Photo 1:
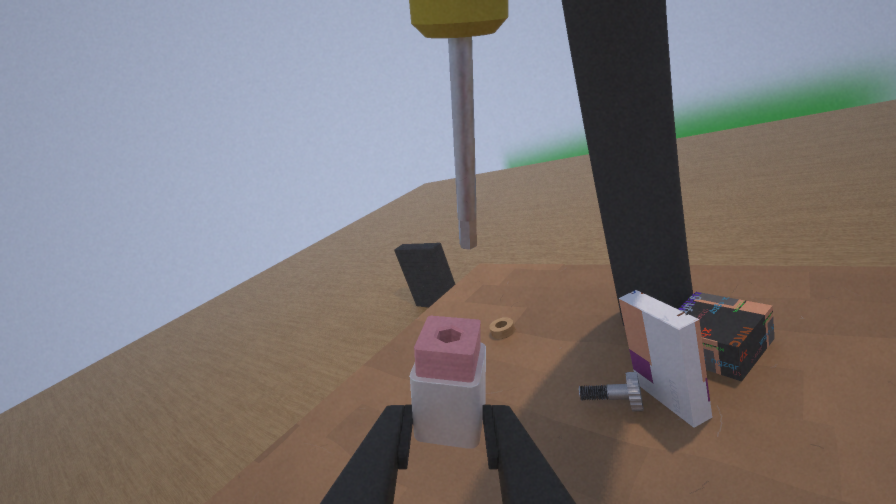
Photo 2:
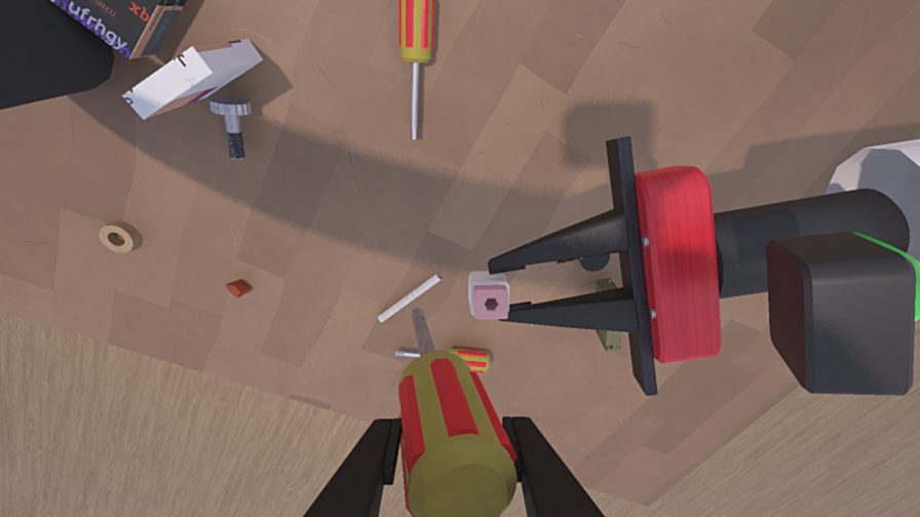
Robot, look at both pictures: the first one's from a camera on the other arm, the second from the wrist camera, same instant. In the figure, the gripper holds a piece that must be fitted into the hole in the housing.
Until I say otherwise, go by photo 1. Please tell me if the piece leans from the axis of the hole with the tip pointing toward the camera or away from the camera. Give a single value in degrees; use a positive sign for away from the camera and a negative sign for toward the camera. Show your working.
If it were straight, the piece would be seen about 68° from end-on
It's seen about 59° from end-on
Its tail end leans 68 - 59 = 9° toward the camera, so its tip points away from the camera
So: 9

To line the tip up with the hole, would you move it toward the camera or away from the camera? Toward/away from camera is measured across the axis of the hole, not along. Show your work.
Photo 1: tip at [468, 245], hole at [449, 333]
Photo 2: tip at [417, 313], hole at [491, 304]
Let g be the gap along the axis, d the offset away from photo 1's camera, and s the offset to the right in photo 1
s ≈ 5.6 mm
In photo 1 it looks 26.8 mm out along the axis: 0.83 g + 0.56 d - 0.02 s = 26.8
In photo 2 it looks -32.0 mm across the axis (right is positive): -0.99 d + 0.11 s = -32.0
Solving: g = 10.2 mm, d = 32.9 mm
So: toward

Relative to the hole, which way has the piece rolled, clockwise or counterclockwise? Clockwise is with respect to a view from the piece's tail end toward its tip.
counterclockwise

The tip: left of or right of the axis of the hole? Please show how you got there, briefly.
Tip at [468, 245], hole at [449, 333]
Gap along the axis ≈ 10.5 mm
Pushed straight in, it lands at [468, 275]
Its miss has a component of 19.8 px right
Scale that way ≈ 3.5 px/mm
Offset = 19.8 / 3.5 = 5.7 mm
So: right

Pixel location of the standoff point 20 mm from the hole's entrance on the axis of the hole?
[447, 260]

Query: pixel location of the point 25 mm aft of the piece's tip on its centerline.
[465, 169]

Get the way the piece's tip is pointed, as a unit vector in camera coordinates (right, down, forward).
[0.06, 0.85, 0.53]

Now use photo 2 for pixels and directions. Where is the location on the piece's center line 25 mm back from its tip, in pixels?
[423, 336]

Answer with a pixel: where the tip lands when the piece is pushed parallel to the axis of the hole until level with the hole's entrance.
[419, 305]

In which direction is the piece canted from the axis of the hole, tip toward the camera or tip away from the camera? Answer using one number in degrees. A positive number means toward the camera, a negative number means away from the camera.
1

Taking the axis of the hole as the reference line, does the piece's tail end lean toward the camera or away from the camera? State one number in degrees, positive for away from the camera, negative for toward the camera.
1

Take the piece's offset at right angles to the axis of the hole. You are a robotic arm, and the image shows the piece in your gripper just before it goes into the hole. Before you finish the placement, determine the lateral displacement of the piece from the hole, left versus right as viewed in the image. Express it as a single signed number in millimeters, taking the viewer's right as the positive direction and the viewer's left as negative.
-33.2 mm

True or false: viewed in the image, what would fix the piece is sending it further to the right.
True
